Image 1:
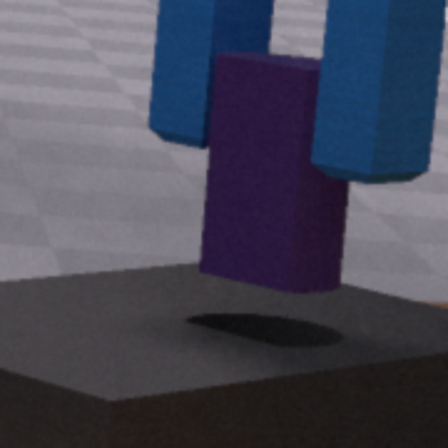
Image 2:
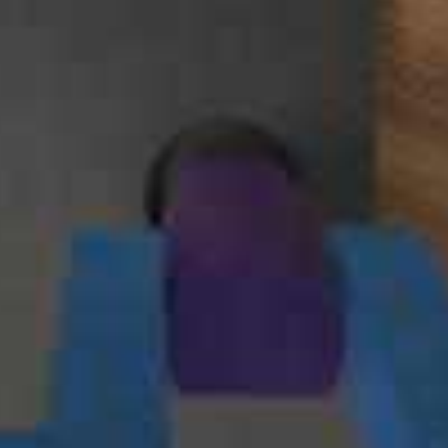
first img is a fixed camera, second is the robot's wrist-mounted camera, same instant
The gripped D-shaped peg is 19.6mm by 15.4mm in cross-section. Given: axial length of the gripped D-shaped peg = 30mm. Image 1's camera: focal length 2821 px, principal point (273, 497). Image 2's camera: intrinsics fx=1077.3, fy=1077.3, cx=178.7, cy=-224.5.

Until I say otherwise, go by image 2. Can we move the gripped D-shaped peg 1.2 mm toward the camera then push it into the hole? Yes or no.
Yes. It's already straight, so go ahead.
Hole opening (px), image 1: (264, 329)
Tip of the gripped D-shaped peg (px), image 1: (269, 279)
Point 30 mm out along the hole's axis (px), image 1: (285, 113)
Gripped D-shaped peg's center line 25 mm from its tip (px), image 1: (285, 97)
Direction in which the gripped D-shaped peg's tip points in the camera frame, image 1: [-0.09, 0.97, 0.24]
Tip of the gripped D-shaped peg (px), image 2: (234, 226)
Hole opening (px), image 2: (224, 197)
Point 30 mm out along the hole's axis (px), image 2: (243, 300)
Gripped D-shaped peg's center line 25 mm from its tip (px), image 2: (250, 320)
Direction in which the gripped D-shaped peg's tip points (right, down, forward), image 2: [-0.02, 0.01, 1.00]
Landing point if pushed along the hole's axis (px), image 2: (230, 205)
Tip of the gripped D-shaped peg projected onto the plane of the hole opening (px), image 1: (263, 331)
